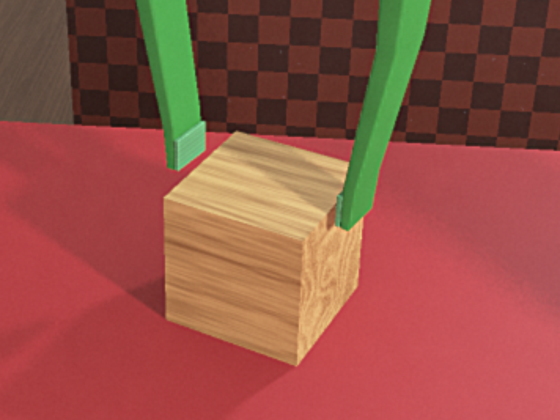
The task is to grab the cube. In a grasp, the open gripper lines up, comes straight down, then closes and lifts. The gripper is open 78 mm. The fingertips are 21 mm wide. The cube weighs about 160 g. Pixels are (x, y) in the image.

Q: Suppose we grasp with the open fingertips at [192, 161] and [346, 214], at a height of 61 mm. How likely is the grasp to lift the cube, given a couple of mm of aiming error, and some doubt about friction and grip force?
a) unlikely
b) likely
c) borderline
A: b
